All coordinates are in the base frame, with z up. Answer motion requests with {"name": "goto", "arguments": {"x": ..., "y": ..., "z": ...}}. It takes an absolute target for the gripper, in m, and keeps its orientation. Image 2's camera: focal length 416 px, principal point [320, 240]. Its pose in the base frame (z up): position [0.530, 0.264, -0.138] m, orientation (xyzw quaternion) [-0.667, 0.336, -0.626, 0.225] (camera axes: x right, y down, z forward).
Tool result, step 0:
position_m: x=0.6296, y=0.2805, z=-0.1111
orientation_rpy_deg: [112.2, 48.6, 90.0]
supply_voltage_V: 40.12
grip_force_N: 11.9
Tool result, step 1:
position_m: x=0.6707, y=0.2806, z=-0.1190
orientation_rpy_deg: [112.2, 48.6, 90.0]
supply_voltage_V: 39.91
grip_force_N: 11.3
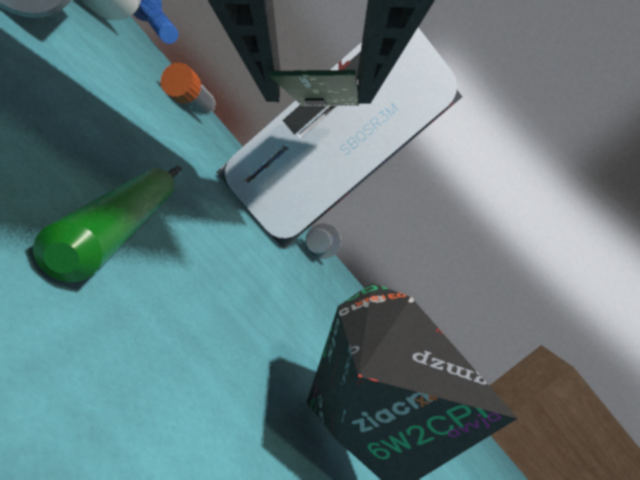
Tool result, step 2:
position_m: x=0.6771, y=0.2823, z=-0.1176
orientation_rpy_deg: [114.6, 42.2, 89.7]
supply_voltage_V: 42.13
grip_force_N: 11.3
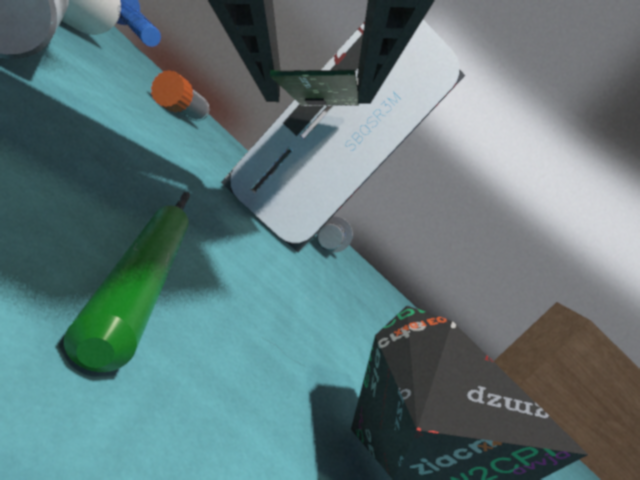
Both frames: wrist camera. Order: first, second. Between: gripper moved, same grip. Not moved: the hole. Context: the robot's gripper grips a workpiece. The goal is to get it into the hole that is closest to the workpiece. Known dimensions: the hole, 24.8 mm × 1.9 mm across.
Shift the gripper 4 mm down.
{"name": "goto", "arguments": {"x": 0.6771, "y": 0.2823, "z": -0.1216}}
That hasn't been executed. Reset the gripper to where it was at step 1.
{"name": "goto", "arguments": {"x": 0.6707, "y": 0.2806, "z": -0.1190}}
